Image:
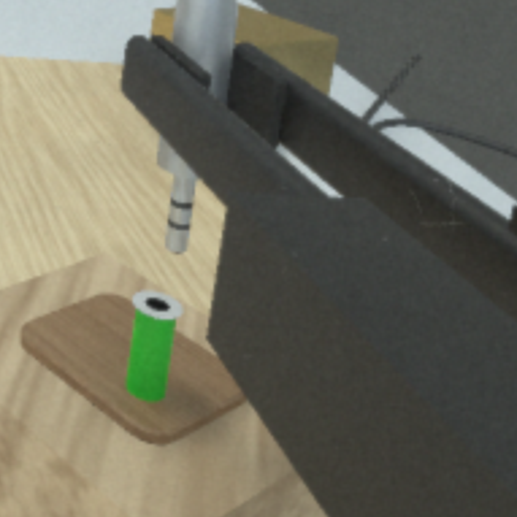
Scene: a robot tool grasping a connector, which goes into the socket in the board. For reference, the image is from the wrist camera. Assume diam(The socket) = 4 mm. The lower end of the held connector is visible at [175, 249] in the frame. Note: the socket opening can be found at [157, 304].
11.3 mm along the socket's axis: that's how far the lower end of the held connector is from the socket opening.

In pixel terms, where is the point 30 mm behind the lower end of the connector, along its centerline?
[199, 68]

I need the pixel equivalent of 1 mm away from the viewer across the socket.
3.1

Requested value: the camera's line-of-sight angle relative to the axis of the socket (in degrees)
61 degrees

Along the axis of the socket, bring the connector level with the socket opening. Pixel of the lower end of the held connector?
[165, 315]

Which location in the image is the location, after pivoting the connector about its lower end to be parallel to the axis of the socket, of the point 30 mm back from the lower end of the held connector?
[202, 68]

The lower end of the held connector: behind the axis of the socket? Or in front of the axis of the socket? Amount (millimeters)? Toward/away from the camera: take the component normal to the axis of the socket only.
In front, 2.6 mm

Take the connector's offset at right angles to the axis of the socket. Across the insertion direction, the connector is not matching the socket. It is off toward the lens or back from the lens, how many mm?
Toward the lens, 2.6 mm.

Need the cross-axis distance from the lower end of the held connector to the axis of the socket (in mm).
3.0 mm

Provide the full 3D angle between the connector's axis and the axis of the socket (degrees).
1 degree
